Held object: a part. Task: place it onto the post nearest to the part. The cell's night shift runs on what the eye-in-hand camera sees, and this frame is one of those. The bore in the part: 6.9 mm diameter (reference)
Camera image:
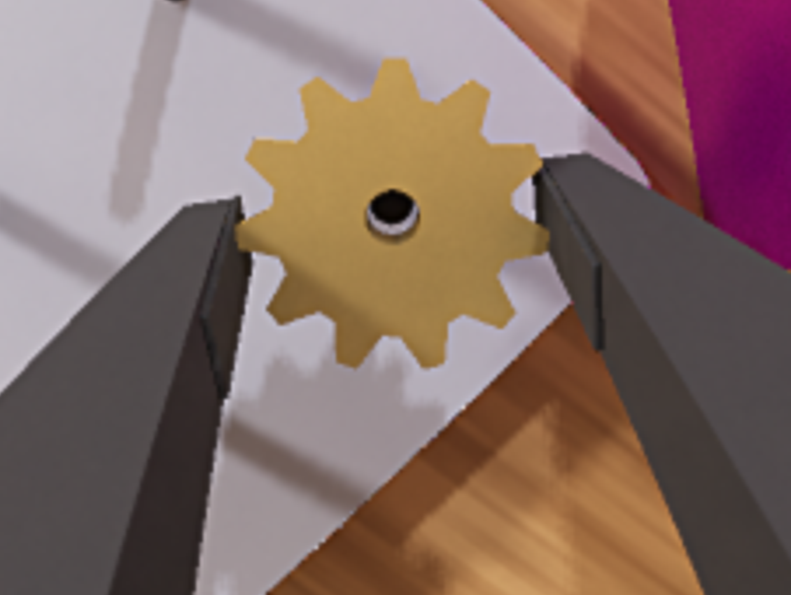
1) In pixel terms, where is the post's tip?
(391, 202)
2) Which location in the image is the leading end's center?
(392, 209)
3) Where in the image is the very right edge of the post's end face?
(414, 202)
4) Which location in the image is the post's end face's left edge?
(369, 202)
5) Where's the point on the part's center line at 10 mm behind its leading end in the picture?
(392, 215)
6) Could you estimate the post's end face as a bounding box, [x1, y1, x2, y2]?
[369, 180, 414, 224]
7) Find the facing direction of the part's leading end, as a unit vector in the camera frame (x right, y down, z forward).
[-0.01, -0.12, 0.99]
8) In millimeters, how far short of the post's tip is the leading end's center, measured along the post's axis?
Can't tell exactly when looking along the axis: about 1 to 16 mm. A look from the side would settle it.
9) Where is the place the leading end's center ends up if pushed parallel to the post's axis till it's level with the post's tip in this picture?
(392, 207)
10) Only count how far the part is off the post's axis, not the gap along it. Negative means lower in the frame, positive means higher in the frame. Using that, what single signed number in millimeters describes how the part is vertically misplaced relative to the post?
-0.8 mm
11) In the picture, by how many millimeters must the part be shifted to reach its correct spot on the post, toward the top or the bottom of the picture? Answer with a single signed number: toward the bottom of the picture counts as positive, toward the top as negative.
-0.8 mm
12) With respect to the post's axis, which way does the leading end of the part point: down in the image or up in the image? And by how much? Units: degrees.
1° up
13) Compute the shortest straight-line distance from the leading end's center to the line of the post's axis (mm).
0.8
